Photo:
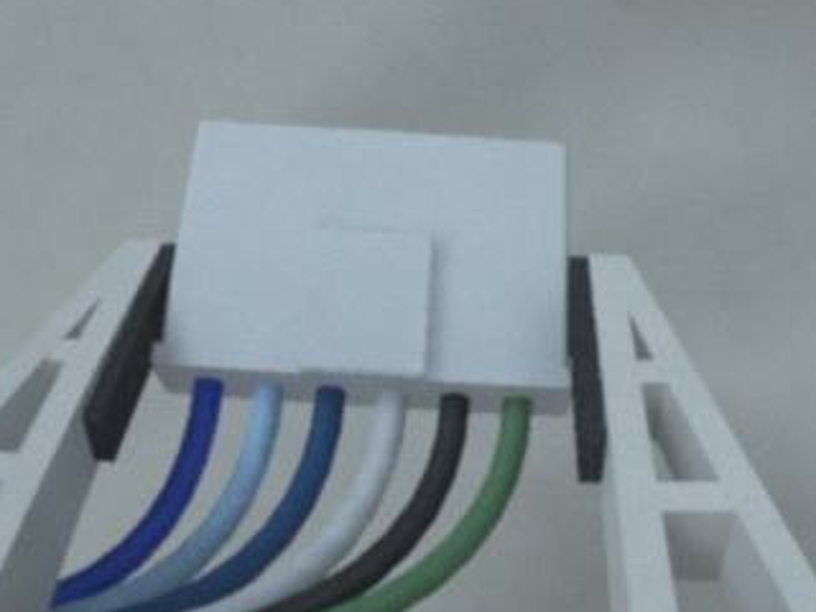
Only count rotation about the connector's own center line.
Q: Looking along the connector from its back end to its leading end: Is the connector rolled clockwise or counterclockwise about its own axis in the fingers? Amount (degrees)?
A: clockwise, 4°
